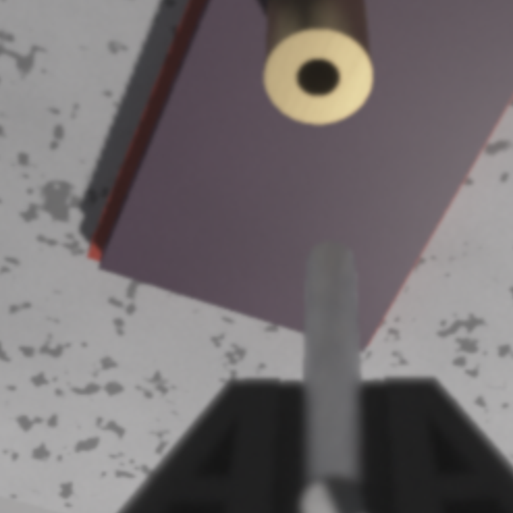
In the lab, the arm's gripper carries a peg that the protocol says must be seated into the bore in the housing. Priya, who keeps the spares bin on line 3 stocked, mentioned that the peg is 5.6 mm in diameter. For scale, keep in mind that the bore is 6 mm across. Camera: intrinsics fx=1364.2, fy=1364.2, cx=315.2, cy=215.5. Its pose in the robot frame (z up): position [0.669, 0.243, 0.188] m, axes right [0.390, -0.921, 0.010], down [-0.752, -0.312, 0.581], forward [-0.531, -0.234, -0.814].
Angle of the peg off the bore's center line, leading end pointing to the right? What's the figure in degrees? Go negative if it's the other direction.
0.5

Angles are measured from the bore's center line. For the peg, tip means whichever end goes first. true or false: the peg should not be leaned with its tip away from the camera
true

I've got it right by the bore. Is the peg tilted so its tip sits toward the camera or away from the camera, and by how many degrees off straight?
Tip away from the camera, 12.2°

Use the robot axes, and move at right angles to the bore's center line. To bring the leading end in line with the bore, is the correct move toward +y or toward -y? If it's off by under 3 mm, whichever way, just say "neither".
neither

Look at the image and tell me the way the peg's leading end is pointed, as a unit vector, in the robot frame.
[-0.19, -0.10, -0.98]

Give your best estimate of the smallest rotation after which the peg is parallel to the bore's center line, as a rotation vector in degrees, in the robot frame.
[6, -11, 0]

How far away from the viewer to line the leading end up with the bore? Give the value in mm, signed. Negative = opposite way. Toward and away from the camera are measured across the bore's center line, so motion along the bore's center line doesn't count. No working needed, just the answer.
-3.2

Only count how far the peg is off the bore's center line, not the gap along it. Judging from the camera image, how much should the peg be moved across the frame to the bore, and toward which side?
0.9 mm toward the left

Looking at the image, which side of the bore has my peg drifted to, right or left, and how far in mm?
Right, 0.9 mm

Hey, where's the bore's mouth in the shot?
(318, 77)

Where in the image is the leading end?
(330, 262)

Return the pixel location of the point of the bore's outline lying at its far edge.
(318, 96)

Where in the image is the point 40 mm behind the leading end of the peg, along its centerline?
(333, 459)

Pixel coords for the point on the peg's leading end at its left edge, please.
(306, 263)

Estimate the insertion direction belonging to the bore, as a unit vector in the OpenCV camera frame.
[-0.01, -0.58, 0.81]

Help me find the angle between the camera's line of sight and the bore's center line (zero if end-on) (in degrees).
29.7°

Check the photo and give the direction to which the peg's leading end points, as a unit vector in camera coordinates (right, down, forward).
[0.00, -0.40, 0.92]

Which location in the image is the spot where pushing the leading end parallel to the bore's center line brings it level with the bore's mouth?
(325, 98)
